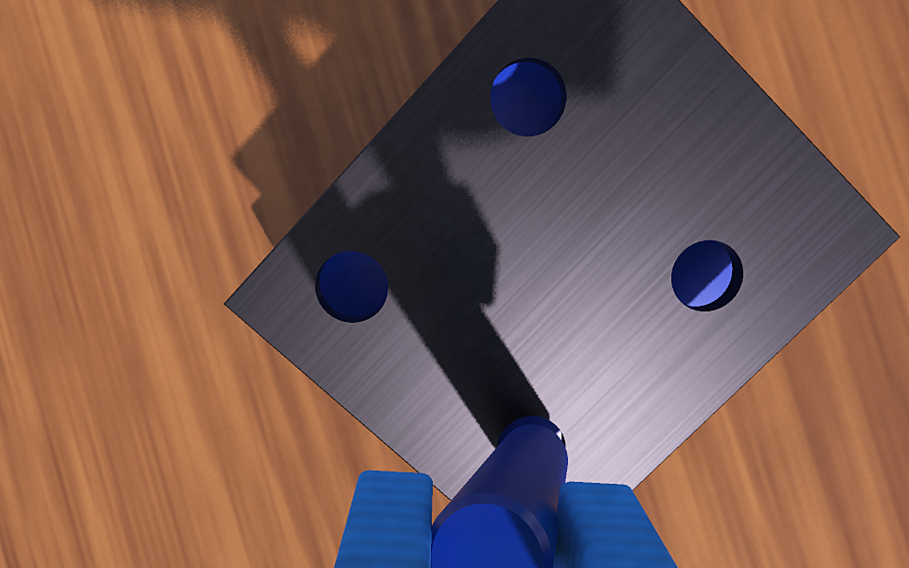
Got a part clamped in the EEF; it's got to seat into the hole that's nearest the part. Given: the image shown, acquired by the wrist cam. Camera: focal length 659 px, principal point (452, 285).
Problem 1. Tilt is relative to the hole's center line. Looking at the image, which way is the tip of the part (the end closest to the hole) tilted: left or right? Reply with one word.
right
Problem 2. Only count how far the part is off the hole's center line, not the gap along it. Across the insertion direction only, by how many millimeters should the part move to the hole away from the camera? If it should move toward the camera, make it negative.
+1.3 mm
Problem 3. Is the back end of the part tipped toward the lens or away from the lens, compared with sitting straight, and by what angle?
Toward the lens, 18°
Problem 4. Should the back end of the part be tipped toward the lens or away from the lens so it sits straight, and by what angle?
Away from the lens, 18°
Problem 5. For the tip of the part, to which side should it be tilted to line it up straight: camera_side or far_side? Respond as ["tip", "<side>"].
["tip", "camera_side"]
